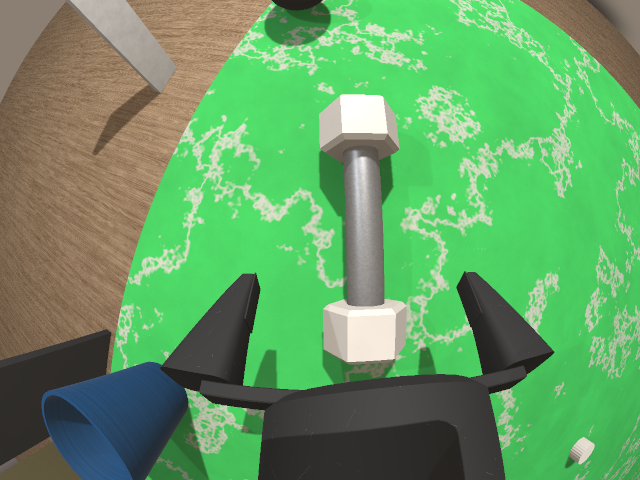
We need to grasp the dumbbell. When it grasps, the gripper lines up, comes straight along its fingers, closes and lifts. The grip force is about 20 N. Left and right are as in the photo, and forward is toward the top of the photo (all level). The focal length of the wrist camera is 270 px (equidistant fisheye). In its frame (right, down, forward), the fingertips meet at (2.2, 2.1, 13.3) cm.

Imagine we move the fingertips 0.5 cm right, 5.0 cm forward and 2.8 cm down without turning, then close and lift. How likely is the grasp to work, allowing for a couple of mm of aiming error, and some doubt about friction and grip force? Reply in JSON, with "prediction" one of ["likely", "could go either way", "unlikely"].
{"prediction": "could go either way"}
